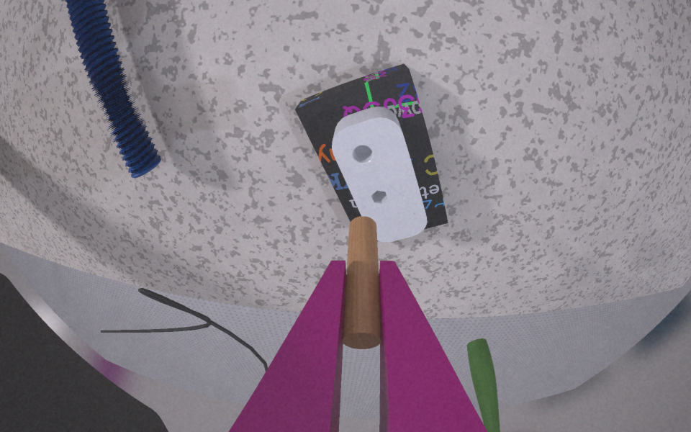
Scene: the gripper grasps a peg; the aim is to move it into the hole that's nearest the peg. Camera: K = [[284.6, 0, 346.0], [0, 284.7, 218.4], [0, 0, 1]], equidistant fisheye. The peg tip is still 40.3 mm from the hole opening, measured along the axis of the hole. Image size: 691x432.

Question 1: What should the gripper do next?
It's lined up and straight, so push it straight in.
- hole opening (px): (362, 154)
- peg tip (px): (362, 226)
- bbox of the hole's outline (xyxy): [353, 145, 372, 163]
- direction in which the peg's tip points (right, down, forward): [0.05, -0.63, 0.77]
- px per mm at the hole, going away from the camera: 2.4
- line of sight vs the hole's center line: 26°
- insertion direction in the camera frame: [0.05, -0.63, 0.77]
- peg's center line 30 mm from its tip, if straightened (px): (361, 336)
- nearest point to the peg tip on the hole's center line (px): (362, 226)
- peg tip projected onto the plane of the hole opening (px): (362, 154)
